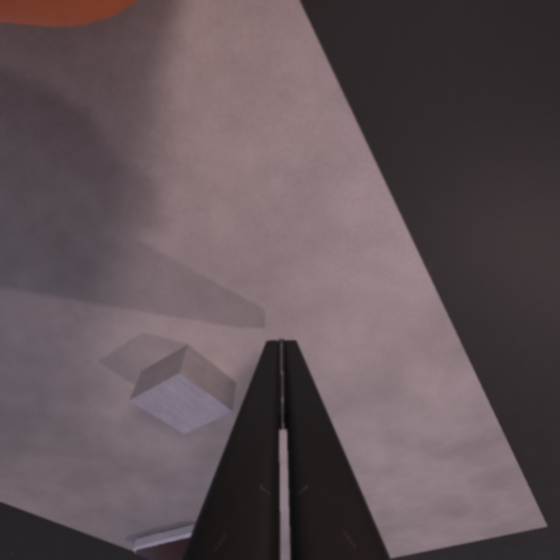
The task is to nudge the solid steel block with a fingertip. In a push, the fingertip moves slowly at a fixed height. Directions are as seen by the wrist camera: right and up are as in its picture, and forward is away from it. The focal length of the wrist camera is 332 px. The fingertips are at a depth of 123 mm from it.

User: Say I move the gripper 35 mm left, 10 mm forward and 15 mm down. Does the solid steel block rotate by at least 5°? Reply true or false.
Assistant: true

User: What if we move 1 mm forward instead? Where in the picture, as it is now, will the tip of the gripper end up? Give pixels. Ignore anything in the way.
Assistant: (281, 346)

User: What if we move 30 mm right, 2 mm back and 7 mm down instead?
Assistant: (364, 368)

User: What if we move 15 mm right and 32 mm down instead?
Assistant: (320, 432)

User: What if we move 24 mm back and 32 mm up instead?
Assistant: (281, 254)

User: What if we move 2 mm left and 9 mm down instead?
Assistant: (275, 371)
